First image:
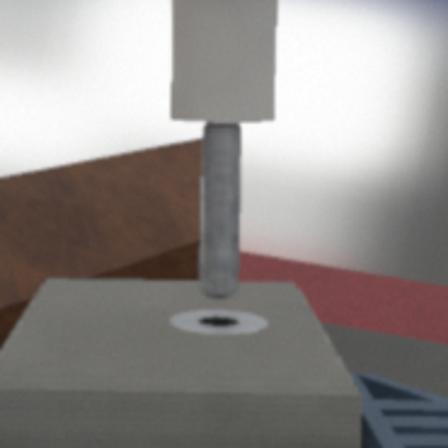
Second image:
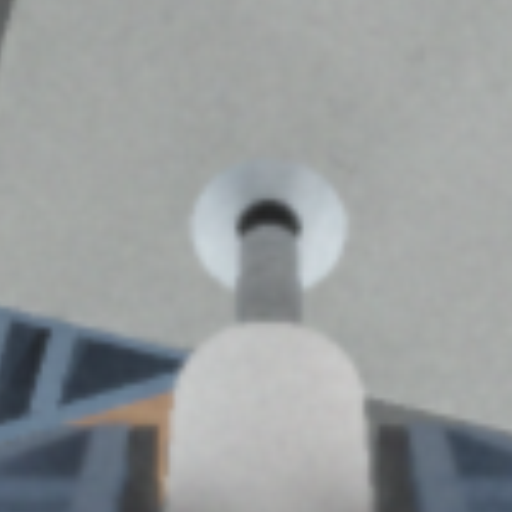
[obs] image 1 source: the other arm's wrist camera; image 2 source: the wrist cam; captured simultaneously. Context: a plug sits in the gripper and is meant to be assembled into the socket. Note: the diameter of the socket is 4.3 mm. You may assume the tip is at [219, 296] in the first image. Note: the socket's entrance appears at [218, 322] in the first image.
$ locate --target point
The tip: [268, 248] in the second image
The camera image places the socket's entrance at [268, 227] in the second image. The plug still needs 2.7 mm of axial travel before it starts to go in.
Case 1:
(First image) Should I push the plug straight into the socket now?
Yes. It's lined up and straight, so slide it straight in.
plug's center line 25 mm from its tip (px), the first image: [223, 50]
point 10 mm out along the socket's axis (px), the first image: [220, 225]
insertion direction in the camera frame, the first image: [-0.01, 0.99, 0.11]
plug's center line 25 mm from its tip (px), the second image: [268, 477]
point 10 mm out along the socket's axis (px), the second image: [268, 306]
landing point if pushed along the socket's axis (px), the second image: [268, 227]
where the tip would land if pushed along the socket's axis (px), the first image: [218, 322]

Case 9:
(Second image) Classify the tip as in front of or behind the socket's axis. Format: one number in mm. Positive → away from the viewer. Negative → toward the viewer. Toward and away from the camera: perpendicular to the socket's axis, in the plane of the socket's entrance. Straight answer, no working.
0.0
